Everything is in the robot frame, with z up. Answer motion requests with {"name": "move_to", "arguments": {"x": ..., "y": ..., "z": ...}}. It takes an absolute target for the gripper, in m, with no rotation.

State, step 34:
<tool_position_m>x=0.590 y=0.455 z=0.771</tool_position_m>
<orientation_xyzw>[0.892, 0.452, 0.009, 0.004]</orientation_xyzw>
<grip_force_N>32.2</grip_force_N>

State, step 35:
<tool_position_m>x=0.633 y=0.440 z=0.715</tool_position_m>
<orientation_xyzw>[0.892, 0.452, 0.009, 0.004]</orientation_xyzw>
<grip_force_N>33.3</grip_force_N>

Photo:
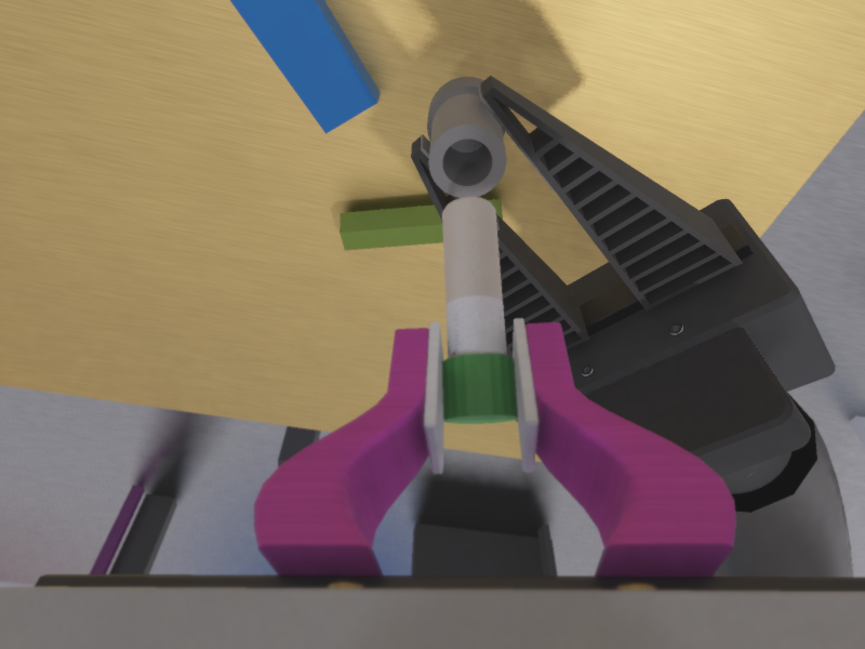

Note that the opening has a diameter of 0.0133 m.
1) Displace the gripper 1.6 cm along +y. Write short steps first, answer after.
Now at x=0.633 y=0.440 z=0.715
Move by x=0.000 y=0.016 z=0.000
x: 0.633 + 0.000 = 0.633
y: 0.440 + 0.016 = 0.456
z: 0.715 + 0.000 = 0.715
Answer: {"name": "move_to", "arguments": {"x": 0.633, "y": 0.456, "z": 0.715}}
